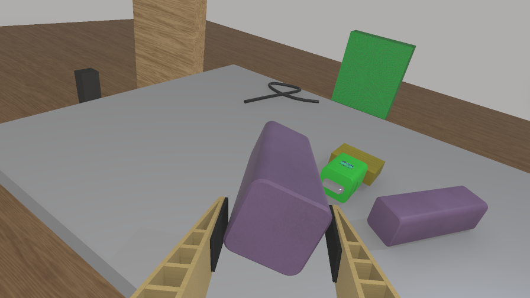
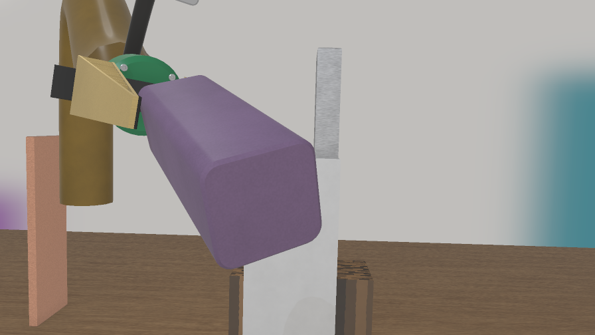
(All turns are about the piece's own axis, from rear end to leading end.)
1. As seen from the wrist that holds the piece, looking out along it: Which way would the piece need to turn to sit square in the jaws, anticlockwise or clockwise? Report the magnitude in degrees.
anticlockwise, 23°

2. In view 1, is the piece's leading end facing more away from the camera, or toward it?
away
